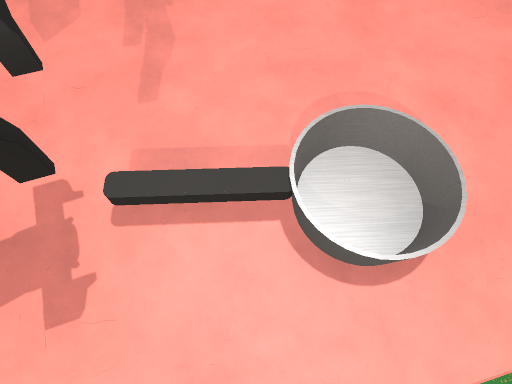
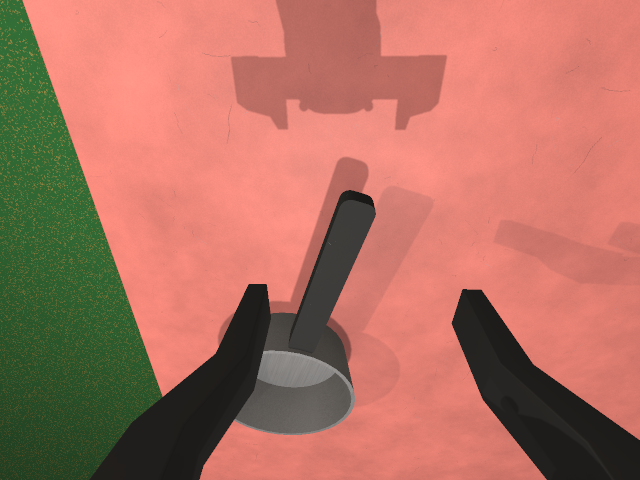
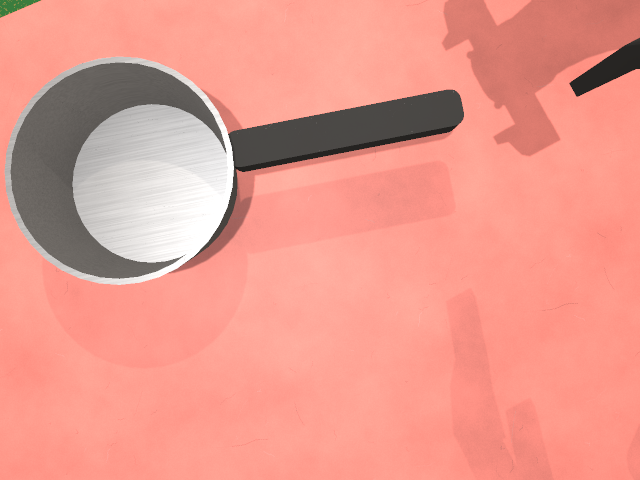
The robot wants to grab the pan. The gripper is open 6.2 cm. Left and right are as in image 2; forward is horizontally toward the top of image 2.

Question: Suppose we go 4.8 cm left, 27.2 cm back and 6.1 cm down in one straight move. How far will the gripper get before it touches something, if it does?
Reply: All the way
